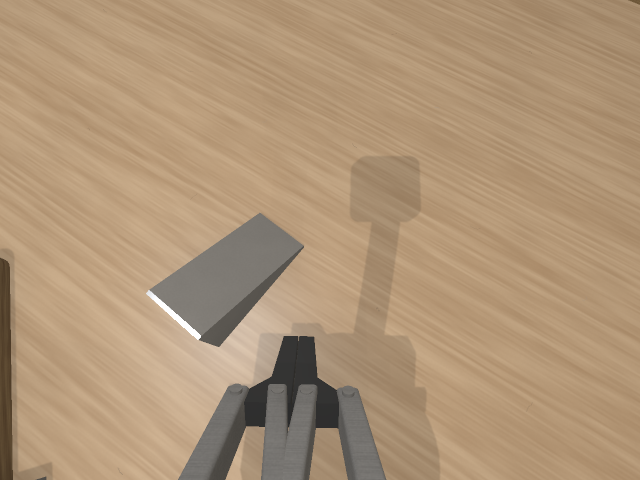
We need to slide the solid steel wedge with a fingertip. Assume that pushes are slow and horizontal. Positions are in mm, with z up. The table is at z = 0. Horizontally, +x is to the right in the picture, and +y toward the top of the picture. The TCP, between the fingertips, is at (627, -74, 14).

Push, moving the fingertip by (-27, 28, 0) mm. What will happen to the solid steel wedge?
It slides, and turns counterclockwise by about 15° (seen from above).

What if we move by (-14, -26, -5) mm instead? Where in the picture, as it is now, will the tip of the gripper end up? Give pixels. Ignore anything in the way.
(266, 406)

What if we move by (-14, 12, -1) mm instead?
(270, 320)

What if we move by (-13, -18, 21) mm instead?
(262, 389)

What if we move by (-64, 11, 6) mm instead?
(158, 319)

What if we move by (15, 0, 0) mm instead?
(332, 346)

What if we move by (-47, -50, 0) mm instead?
(182, 470)
